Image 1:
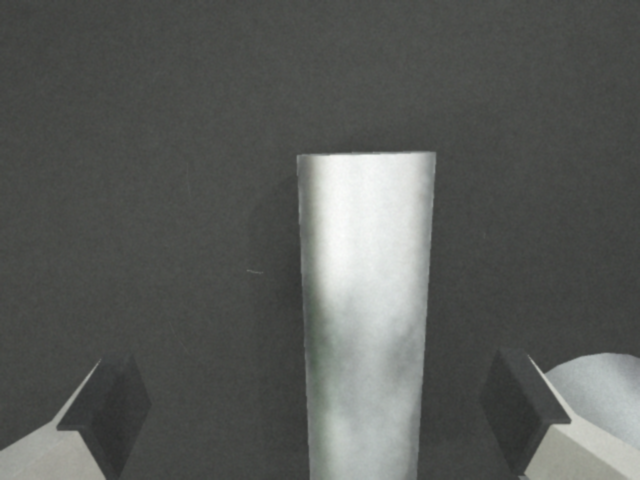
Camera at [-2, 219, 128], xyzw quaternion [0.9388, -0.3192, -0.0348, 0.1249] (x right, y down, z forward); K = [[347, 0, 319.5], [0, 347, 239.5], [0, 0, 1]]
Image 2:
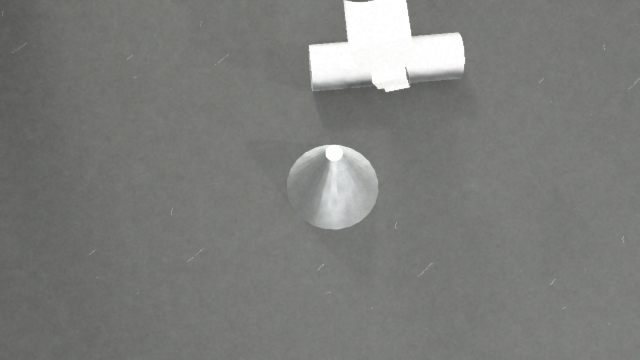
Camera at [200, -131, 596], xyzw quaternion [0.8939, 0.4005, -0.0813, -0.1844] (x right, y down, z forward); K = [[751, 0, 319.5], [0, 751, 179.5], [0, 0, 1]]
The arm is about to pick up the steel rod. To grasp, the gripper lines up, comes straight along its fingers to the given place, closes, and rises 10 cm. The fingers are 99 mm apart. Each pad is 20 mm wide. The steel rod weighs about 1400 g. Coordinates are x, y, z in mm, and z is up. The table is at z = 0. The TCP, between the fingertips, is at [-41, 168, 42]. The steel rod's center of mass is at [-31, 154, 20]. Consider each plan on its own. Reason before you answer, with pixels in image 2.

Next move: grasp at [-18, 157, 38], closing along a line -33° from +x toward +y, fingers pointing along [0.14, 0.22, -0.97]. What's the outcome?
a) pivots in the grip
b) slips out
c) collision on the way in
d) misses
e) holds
Open fingertips: [387, 12] and [410, 108]
Their height above the table: 38 mm
Way in: clear.
The fingers overlap it by 6 mm from their tips.
They meet a corner or a slope.
That's too steep for friction to hold.
Answer: b

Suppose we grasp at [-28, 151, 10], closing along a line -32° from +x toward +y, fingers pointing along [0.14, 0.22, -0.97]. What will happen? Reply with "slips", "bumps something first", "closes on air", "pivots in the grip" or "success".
Open fingertips: [372, 26] and [394, 119]
Their height above the table: 10 mm
Way in: clear.
The fingers overlap it by 35 mm from their tips.
Width at the pads: 41 mm
Once gripped, the pads press on it head-on.
Weight: about 1400 g
Center of mass: [384, 61]
The pads can hold that.
Answer: success
